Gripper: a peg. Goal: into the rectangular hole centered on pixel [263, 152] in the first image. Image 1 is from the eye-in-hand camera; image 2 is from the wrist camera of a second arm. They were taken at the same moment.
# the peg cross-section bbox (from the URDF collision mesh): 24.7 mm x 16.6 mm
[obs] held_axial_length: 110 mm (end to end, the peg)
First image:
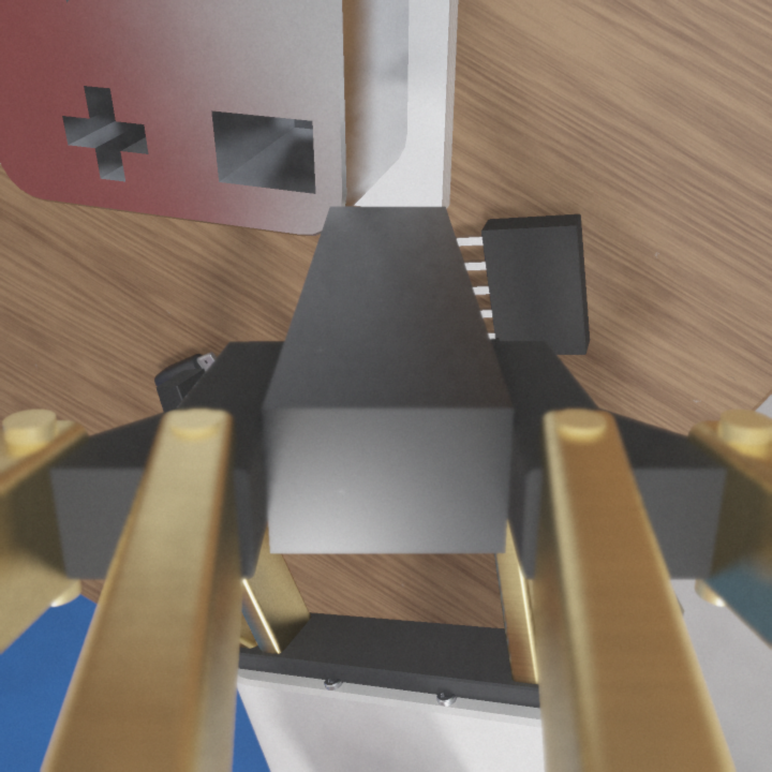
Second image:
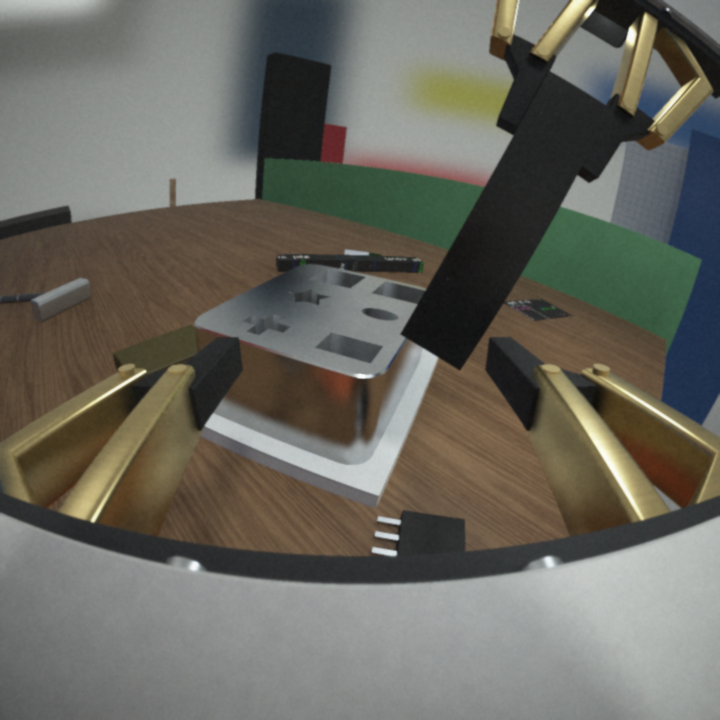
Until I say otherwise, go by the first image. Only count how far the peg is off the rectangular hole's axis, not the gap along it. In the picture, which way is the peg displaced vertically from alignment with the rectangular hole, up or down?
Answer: Down
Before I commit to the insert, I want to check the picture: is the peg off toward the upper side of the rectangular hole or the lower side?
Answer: It's off toward the lower side in the picture.
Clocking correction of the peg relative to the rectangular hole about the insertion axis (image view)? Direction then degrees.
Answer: CW 2 deg
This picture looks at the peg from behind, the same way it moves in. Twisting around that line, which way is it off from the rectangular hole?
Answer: Counterclockwise.
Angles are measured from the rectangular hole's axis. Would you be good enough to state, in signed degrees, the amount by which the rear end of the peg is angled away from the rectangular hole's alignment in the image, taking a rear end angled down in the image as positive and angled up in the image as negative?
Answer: -11°
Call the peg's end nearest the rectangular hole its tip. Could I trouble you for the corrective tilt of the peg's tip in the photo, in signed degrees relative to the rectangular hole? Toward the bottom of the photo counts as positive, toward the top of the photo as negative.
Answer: -11°
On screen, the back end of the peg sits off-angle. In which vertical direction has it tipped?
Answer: Up
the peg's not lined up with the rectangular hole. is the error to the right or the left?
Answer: to the right
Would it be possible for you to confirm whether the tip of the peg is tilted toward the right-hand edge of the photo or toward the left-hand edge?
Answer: It is tilted toward the left-hand edge.
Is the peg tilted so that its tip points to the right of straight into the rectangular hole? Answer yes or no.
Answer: no
